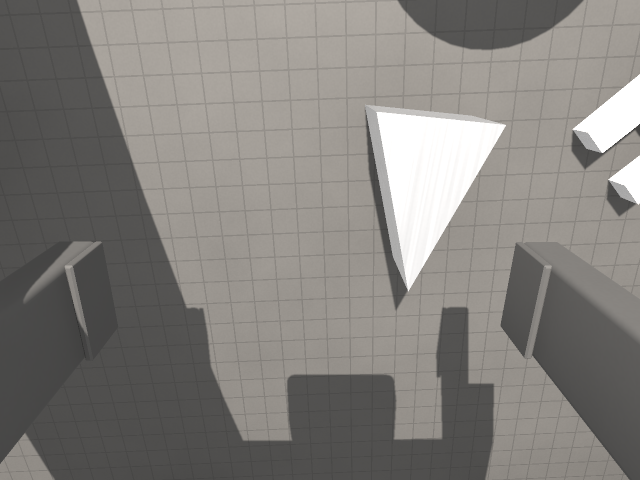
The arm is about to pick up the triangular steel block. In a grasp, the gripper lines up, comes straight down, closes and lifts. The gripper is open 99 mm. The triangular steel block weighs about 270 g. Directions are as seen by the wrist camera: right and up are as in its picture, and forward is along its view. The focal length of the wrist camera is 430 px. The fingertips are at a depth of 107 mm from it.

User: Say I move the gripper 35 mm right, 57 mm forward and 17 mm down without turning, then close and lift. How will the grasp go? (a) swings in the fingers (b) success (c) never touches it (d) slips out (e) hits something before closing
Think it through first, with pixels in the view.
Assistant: Open fingertips: [274, 314] and [532, 313]
Their height above the table: 20 mm
Way in: clear.
Between the pads: nothing. They close 3 mm to the side of it.
Answer: c
